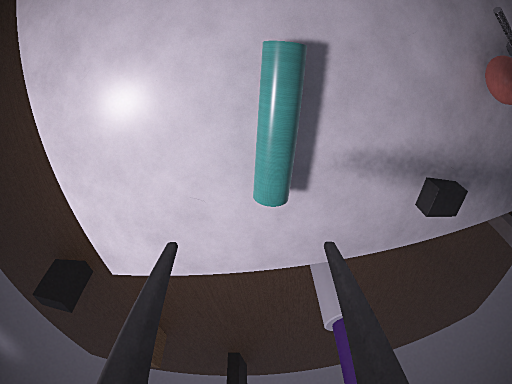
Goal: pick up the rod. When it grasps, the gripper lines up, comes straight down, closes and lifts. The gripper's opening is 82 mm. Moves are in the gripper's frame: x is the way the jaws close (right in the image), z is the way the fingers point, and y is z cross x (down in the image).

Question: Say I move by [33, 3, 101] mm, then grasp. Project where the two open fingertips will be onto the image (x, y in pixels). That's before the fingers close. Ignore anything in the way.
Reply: [242, 170] and [328, 171]

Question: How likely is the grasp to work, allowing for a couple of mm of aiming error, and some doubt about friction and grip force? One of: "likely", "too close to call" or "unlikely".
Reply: unlikely
